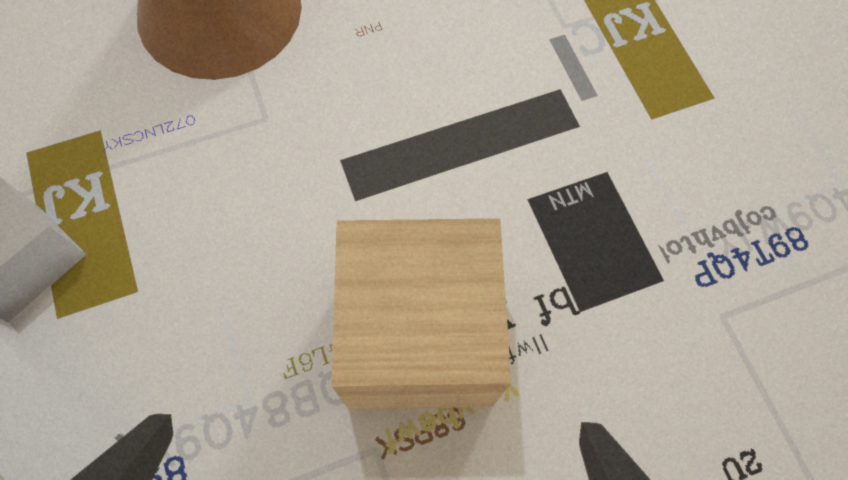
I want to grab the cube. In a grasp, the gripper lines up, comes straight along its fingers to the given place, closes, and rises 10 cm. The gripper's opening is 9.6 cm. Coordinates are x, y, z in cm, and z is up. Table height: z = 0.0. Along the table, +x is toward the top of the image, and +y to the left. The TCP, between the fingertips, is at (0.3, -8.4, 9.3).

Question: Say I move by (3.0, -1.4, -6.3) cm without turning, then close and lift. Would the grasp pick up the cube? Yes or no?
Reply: Yes

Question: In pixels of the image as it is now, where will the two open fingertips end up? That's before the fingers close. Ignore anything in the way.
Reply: (287, 353) and (571, 359)

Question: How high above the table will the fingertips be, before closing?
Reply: 3.0 cm
